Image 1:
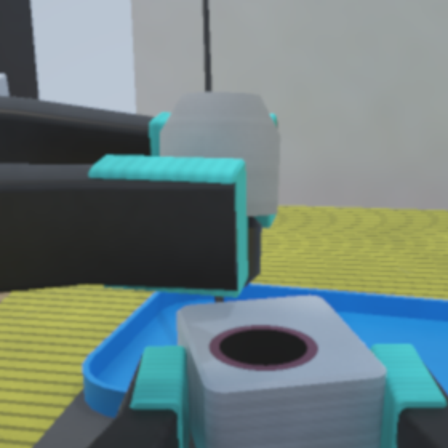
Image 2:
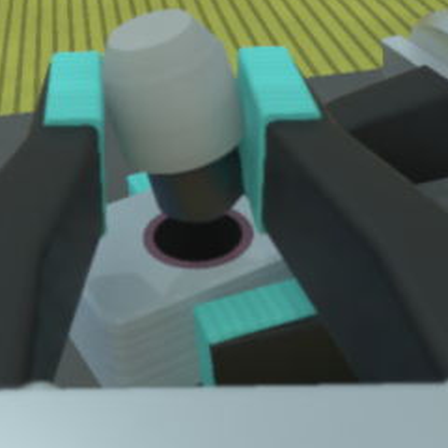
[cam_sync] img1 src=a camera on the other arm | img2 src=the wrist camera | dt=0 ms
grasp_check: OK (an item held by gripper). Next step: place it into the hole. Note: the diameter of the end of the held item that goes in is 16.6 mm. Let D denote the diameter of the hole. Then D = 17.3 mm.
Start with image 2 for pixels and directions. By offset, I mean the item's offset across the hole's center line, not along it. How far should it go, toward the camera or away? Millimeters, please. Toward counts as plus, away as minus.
-8.8 mm

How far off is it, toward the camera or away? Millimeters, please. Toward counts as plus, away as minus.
+8.8 mm

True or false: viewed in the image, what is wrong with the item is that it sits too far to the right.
True

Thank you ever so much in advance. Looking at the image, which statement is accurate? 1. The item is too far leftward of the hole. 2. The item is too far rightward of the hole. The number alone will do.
2

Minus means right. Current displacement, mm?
-2.0 mm

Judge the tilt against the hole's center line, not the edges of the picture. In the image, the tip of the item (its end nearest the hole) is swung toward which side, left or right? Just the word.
right

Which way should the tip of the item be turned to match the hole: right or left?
Left
